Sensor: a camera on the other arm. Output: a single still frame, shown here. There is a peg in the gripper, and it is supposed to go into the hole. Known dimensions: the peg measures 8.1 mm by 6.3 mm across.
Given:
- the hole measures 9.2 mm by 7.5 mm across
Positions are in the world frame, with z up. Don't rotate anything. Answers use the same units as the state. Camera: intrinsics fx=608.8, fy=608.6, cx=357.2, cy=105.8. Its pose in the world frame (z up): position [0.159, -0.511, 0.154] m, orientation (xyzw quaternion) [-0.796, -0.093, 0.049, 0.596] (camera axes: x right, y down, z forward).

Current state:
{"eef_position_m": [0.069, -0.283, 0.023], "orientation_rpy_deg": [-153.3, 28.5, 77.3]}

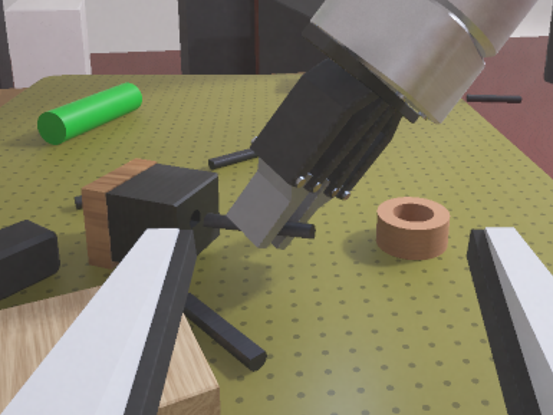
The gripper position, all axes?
[0.069, -0.283, 0.023]
